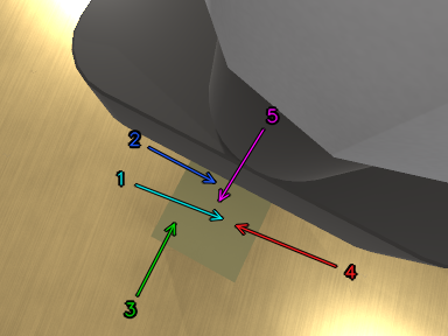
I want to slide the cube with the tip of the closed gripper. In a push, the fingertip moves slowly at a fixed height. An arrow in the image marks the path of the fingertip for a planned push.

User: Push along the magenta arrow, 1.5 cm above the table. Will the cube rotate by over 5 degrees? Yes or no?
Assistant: No
